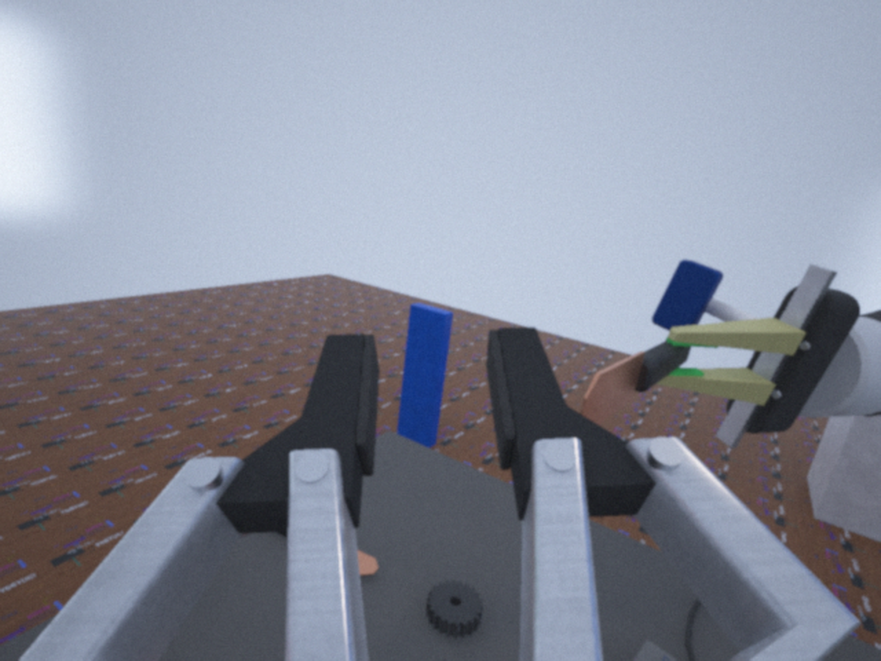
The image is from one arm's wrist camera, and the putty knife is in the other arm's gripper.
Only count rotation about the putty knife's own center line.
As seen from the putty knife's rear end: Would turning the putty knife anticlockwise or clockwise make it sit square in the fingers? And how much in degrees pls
9° anticlockwise
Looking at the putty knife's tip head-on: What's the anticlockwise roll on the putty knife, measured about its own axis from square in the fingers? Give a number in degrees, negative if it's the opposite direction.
+9
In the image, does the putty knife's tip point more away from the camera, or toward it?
Toward
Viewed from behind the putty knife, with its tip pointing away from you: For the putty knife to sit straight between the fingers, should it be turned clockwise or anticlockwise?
Anticlockwise
